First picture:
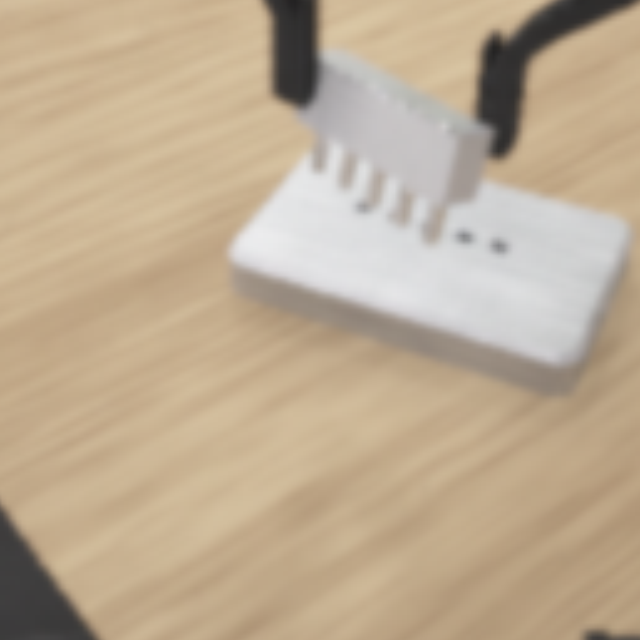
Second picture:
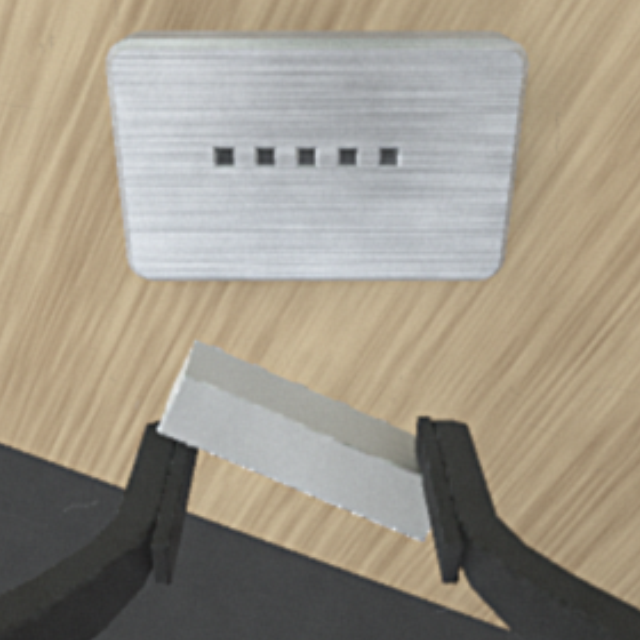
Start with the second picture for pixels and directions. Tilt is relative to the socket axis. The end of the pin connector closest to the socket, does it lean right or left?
It leans left.
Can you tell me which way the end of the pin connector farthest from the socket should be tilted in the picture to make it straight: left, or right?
Left
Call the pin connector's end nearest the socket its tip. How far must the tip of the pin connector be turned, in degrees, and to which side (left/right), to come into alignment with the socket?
3 degrees, right
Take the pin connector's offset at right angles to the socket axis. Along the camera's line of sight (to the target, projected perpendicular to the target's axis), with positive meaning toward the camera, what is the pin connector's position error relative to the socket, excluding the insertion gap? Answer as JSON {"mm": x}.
{"mm": -32.9}
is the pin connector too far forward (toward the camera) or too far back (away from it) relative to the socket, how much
too far back, 32.9 mm
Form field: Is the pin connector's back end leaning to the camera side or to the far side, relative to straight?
The back end leans 16° to the camera side.
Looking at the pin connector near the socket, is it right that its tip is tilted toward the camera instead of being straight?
No
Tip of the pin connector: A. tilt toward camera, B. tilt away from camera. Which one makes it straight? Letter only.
A
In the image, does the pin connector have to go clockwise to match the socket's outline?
No.
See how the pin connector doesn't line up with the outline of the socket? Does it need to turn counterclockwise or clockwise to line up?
counterclockwise
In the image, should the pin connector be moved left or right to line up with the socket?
Right
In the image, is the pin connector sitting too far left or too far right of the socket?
Left
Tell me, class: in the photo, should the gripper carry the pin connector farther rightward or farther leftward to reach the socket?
It should carry it farther rightward.
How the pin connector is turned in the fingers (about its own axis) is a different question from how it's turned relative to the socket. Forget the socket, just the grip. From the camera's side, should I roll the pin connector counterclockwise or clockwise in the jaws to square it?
counterclockwise
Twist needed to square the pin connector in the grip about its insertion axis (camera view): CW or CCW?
CCW
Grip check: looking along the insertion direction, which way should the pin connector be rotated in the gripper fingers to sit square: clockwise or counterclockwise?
Counterclockwise
